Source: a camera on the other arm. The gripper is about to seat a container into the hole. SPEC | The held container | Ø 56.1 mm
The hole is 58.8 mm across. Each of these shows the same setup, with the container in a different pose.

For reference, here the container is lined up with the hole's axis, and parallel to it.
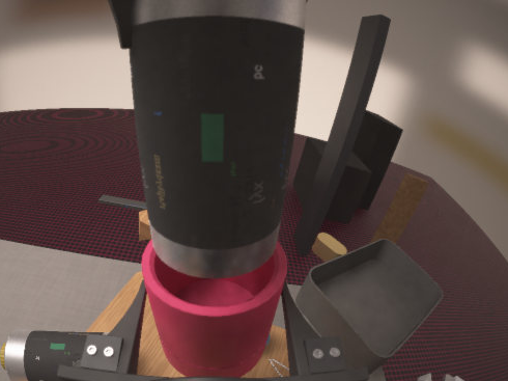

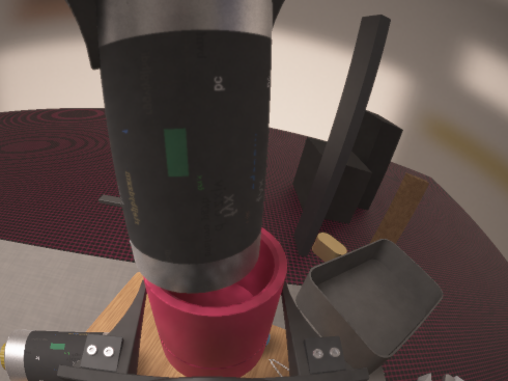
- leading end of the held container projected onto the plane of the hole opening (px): [197, 261]

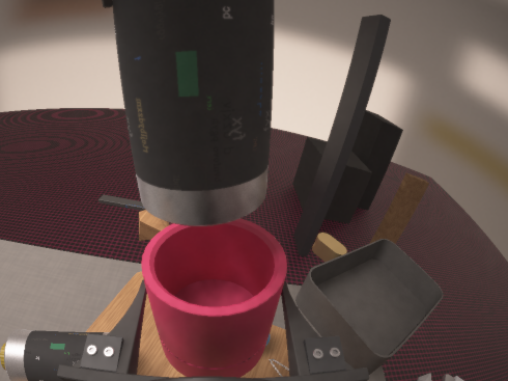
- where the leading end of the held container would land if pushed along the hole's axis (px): [204, 240]

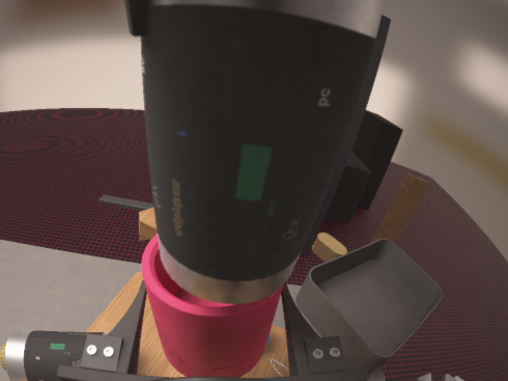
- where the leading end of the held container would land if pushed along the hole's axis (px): [226, 272]

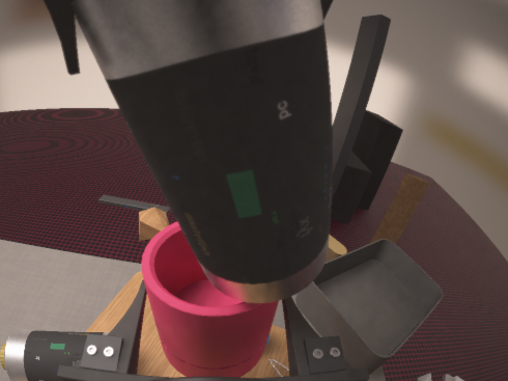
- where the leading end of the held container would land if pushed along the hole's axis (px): [260, 266]
